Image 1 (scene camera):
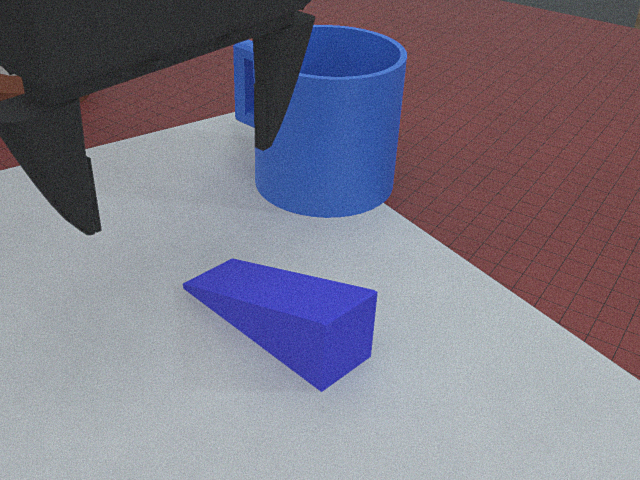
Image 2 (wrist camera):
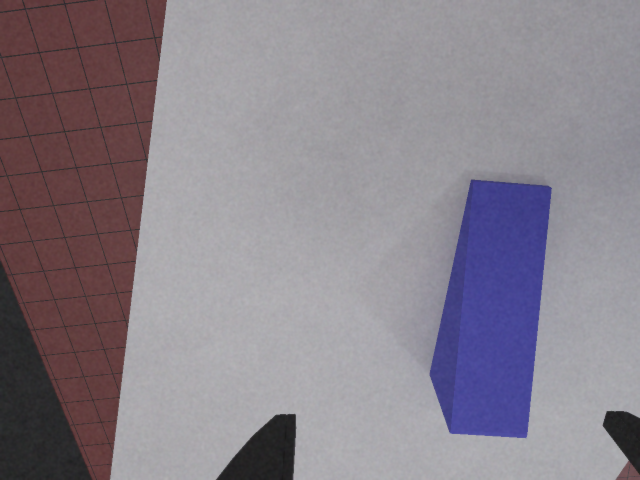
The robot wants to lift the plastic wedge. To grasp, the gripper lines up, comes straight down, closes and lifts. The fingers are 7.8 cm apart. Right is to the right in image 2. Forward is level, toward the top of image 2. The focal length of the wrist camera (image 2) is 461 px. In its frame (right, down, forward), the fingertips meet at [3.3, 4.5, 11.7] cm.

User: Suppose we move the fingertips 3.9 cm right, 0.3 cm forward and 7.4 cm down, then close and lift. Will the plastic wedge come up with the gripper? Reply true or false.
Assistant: true

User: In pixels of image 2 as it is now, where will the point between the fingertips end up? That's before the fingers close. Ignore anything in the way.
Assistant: [499, 276]

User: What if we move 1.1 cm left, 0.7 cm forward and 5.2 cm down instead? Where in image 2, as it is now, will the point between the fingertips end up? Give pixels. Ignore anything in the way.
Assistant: [381, 294]

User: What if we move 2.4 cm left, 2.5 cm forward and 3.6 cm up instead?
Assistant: [378, 465]

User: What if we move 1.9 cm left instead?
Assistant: [376, 419]

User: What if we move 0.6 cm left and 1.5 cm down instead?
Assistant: [413, 381]
